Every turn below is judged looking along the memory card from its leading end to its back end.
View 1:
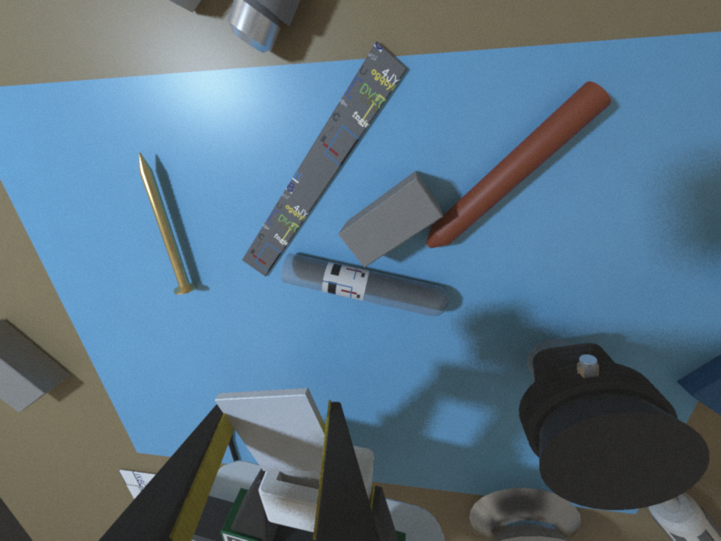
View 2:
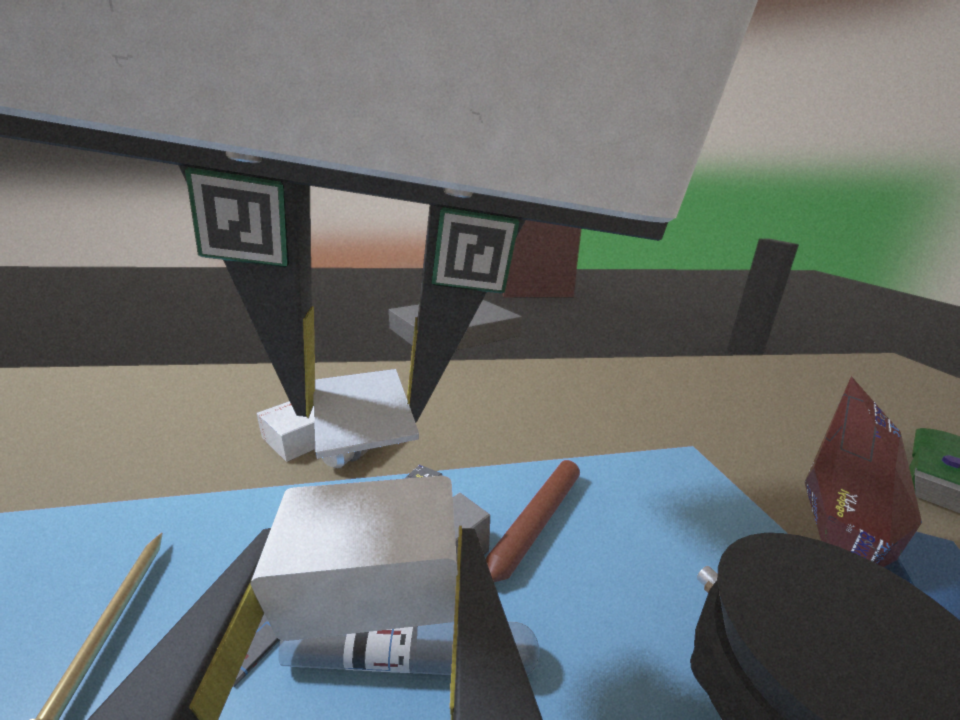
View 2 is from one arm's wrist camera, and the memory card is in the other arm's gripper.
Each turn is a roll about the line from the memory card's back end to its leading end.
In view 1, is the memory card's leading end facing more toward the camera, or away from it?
away

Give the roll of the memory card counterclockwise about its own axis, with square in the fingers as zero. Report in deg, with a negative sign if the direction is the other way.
7

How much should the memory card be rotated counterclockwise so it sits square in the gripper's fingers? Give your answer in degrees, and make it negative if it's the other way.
-7
